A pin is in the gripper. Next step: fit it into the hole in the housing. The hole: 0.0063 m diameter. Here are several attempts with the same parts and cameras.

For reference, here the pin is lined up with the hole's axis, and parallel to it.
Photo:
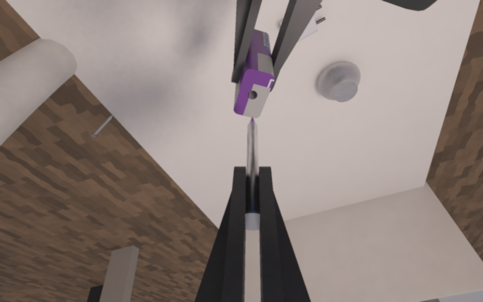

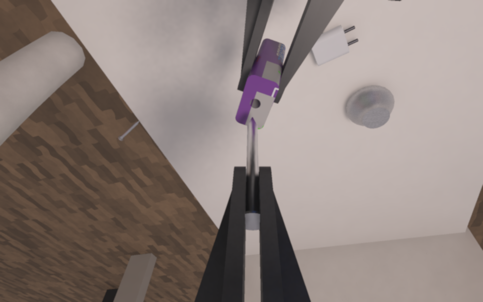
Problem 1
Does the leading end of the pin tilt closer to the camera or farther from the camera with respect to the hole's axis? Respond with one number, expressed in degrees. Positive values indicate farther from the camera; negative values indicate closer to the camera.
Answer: -2
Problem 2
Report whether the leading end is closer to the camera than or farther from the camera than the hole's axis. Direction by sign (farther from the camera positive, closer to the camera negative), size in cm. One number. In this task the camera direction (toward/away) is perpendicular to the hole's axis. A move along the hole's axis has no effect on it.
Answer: 0.3
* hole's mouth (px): [255, 103]
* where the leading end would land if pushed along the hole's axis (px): [255, 108]
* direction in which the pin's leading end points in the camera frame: [0.03, -0.69, 0.73]

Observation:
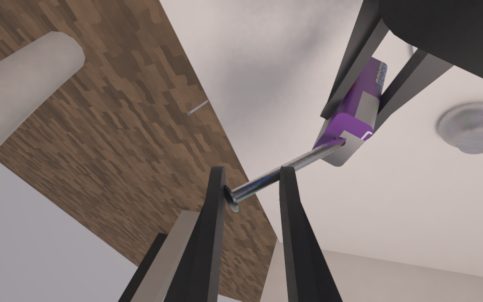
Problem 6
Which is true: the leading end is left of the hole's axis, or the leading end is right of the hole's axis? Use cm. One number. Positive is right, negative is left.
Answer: 0.3
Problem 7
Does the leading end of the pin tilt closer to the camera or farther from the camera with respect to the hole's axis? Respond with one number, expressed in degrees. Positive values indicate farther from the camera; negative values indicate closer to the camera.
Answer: -2
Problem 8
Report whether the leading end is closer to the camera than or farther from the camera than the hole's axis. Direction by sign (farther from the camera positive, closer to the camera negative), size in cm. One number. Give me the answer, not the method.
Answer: -0.3
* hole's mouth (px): [339, 141]
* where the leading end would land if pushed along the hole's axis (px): [345, 138]
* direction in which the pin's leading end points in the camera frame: [0.86, -0.39, 0.34]
